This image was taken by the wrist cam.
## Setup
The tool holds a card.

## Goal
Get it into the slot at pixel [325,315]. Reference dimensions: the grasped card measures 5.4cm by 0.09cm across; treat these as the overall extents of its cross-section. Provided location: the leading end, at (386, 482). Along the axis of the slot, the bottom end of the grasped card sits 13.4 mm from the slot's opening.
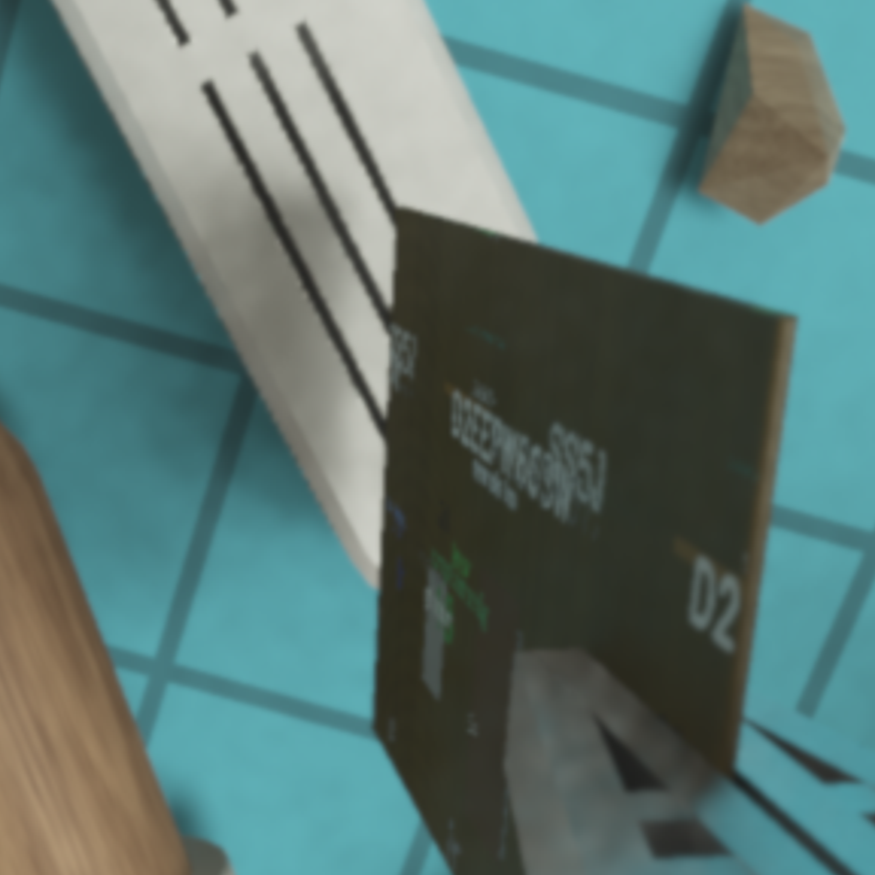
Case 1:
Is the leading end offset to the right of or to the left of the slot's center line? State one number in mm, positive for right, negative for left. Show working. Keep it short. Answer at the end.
Leading end at (386, 482), slot at (325, 315)
Gap along the axis ≈ 13.4 mm
Pushed straight in, it lands at (370, 464)
Its miss has a component of 54.0 px right
Scale that way ≈ 9.26 px/mm
Offset = 54.0 / 9.26 = 5.8 mm
Final answer: 5.8

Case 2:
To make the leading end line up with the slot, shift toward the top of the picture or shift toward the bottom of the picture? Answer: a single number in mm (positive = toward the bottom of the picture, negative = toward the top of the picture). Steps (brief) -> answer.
Leading end at (386, 482), slot at (325, 315)
Gap along the axis ≈ 13.4 mm
Pushed straight in, it lands at (370, 464)
Its miss has a component of 148.6 px toward the bottom of the picture
Scale that way ≈ 9.35 px/mm
Offset = 148.6 / 9.35 = 15.9 mm
Final answer: -15.9

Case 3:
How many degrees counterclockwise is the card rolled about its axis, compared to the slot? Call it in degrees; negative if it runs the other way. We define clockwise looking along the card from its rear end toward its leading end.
-28

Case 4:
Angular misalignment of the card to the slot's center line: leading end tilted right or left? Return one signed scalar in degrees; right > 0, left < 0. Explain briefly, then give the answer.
Leading end at (386, 482)
50 mm back along its center line: (526, 630)
If it were straight, that would be at (477, 582)
The difference has a component of 54.4 px right
At about 13.83 px/mm, that's 54.4 / 13.83 = 3.9 mm
Its rear end leans asin(3.9 / 50) = 4° that way, so its leading end points left
Final answer: -4

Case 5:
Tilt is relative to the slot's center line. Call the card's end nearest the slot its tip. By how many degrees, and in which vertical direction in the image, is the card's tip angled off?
4° up

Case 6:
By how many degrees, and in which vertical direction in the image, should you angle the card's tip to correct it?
4° down
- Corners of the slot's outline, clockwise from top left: (203, 94), (215, 87), (439, 523), (428, 529)
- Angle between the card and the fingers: 1°
